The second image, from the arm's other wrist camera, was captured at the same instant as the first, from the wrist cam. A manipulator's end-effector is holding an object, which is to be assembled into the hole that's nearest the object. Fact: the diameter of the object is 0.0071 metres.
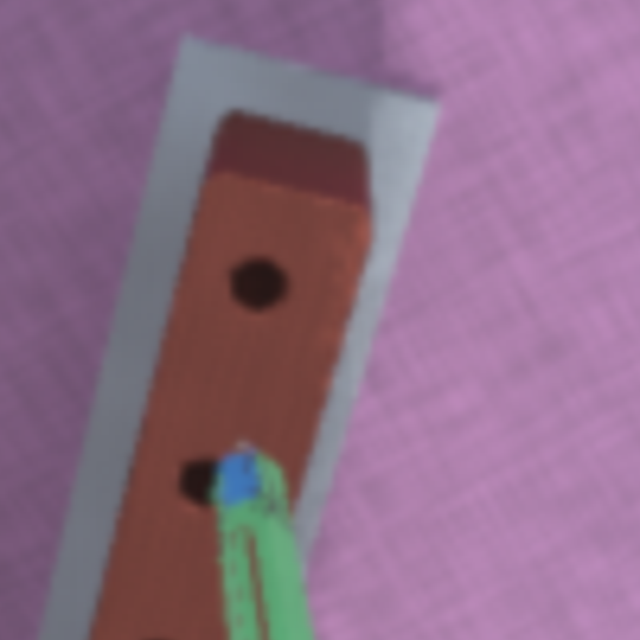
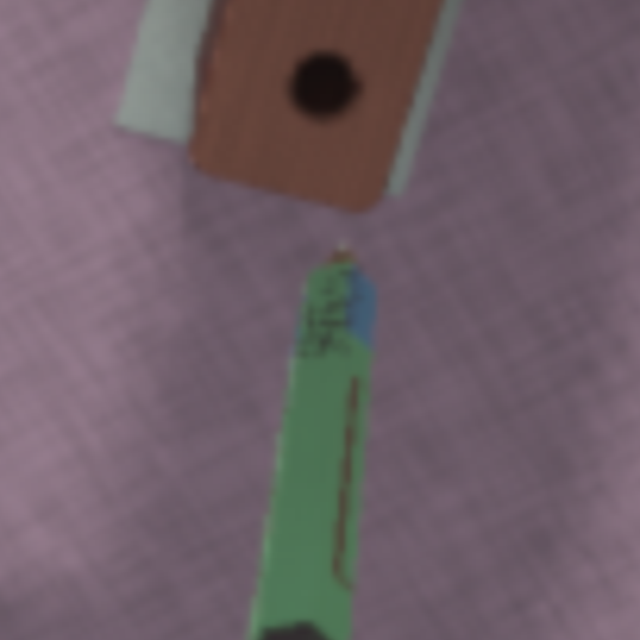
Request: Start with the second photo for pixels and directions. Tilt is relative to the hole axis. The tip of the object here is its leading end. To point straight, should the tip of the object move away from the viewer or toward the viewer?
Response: away
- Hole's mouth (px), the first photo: [257, 287]
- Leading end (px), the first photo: [242, 443]
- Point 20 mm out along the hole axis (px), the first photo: [251, 339]
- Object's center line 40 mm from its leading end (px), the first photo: [265, 597]
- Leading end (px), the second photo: [344, 245]
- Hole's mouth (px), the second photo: [324, 87]
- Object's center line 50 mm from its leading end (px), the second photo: [311, 523]
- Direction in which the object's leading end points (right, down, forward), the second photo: [0.10, -0.39, 0.91]
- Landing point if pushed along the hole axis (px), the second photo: [323, 87]
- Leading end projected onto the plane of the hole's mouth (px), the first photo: [258, 287]
